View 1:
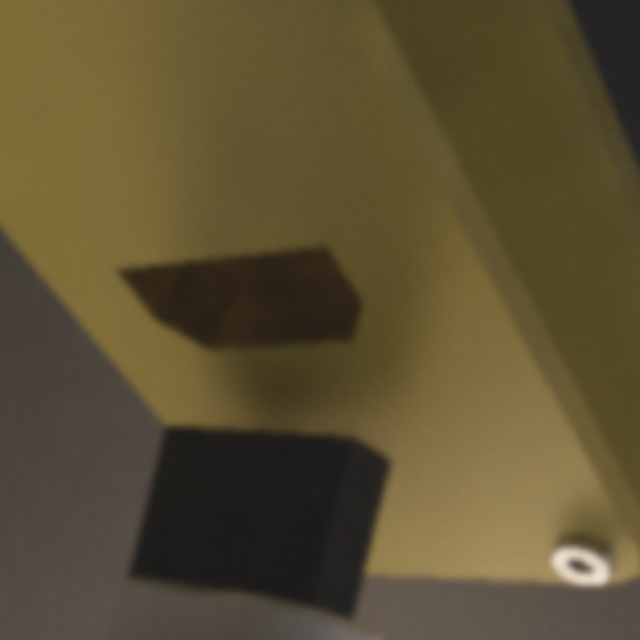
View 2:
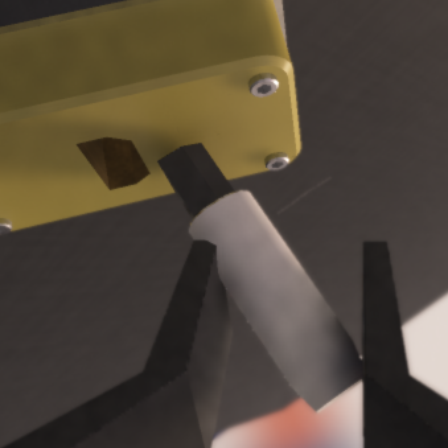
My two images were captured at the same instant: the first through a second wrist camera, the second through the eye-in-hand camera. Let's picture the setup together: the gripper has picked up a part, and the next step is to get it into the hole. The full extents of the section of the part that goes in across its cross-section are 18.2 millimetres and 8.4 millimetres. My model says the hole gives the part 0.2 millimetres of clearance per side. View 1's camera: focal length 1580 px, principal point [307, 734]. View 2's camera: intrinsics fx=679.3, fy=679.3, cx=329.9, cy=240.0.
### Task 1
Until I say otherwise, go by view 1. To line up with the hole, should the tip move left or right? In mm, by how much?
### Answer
Left, 7.1 mm

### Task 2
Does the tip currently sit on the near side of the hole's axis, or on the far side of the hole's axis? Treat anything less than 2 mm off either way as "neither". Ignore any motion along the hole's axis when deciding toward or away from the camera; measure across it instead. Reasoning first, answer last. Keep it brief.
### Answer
View 1: tip at [289, 447], hole at [247, 303]
View 2: tip at [187, 167], hole at [117, 163]
Let g be the gap along the axis, d the offset away from view 1's camera, and s the offset to the right in view 1
s ≈ 7.1 mm
In view 1 it looks 7.8 mm out along the axis: 0.83 g + 0.56 d - 0.02 s = 7.8
In view 2 it looks 12.1 mm across the axis (right is positive): 0.83 d + 0.56 s = 12.1
Solving: g = 3.0 mm, d = 9.8 mm
Final answer: Far side

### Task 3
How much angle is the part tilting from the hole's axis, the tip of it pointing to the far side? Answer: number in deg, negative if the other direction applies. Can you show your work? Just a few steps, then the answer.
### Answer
If it were straight, the part would be seen about 60° from end-on
It's seen about 78° from end-on
Its rear end leans 78 - 60 = 18° to the far side, so its tip points to the near side
Final answer: -18

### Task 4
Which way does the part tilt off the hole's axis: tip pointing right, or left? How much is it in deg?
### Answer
Left, 11 degrees
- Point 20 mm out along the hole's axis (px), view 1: [132, 540]
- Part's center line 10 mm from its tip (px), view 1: [257, 577]
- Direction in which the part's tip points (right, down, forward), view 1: [0.24, -0.97, 0.04]
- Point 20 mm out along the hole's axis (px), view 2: [134, 263]
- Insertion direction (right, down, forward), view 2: [-0.25, -0.90, 0.34]
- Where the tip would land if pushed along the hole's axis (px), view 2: [184, 154]
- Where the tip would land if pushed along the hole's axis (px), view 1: [303, 415]

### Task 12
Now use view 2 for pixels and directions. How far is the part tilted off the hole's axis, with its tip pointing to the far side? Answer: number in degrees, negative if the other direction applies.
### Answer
-1
